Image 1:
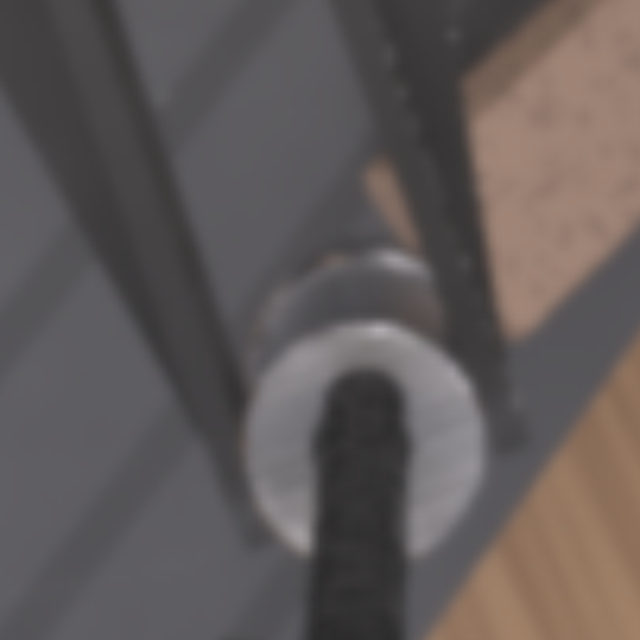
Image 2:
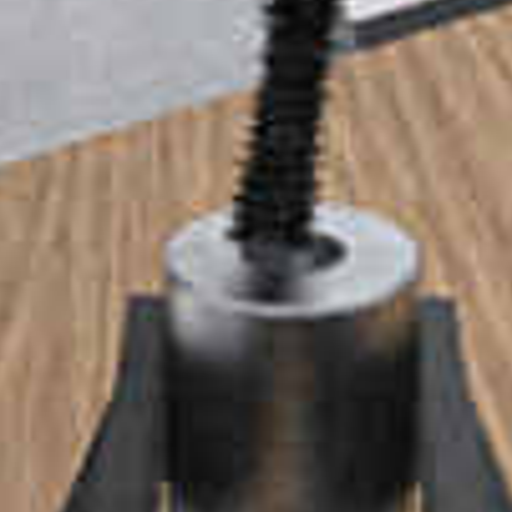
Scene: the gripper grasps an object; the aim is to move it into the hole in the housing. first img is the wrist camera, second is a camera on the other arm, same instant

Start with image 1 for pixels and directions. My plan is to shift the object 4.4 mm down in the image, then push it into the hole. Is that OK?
Not yet. Tilt the object's tail end 20° up in the image, pivoting on its leading end. Then make that move, and slide it straight in.
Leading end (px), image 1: (365, 403)
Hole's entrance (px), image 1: (362, 447)
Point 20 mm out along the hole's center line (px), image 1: (359, 509)
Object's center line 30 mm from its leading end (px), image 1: (354, 625)
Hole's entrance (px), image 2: (292, 250)
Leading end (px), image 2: (269, 246)
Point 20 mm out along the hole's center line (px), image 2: (294, 23)
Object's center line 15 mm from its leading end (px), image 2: (295, 64)
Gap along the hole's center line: 2.1 mm
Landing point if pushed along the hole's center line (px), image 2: (268, 271)
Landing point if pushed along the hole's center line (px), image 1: (365, 398)

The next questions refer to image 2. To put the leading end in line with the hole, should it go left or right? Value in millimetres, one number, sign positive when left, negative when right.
-1.9

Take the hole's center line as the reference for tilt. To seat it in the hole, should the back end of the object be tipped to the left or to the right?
left

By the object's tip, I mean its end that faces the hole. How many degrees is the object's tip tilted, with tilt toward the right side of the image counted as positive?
-8°
